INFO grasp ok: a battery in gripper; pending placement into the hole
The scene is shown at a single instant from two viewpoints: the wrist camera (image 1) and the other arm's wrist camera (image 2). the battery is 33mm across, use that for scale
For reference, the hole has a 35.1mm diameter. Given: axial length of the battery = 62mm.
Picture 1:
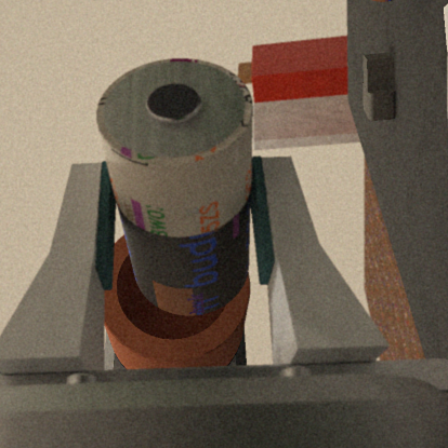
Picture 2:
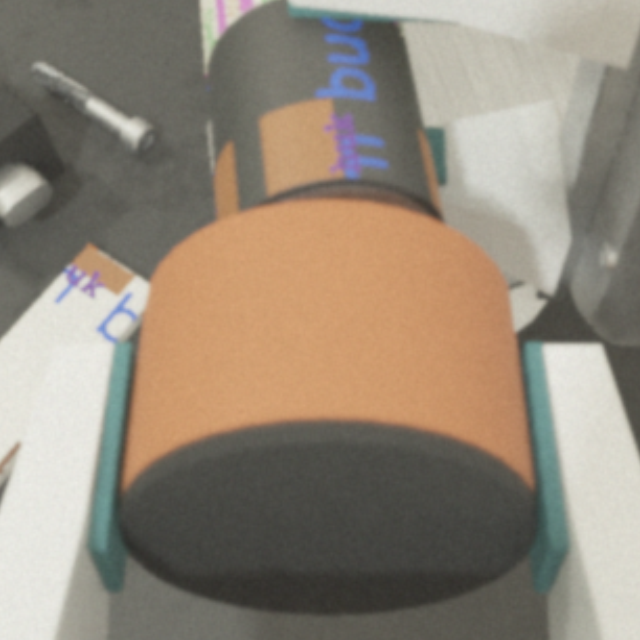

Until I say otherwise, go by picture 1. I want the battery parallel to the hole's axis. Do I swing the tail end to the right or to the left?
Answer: right
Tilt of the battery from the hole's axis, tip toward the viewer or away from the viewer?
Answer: toward
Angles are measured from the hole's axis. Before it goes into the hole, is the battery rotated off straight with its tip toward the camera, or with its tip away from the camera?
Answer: It's rotated with its tip toward the camera.
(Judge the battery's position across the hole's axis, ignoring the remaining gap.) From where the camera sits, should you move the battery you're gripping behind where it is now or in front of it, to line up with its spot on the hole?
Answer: Behind
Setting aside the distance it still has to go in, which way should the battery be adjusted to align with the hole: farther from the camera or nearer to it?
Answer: Farther
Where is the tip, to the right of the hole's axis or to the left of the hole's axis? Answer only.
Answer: right
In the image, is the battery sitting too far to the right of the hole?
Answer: Yes
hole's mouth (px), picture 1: (173, 282)
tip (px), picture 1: (191, 263)
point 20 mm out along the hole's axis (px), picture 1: (171, 253)
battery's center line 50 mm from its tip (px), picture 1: (177, 141)
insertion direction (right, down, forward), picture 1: [0.02, 0.61, 0.80]
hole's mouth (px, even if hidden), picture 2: (328, 318)
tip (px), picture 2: (334, 252)
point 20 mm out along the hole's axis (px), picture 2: (328, 204)
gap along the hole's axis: 15.7 mm
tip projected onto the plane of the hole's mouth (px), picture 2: (335, 342)
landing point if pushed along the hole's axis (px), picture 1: (191, 285)
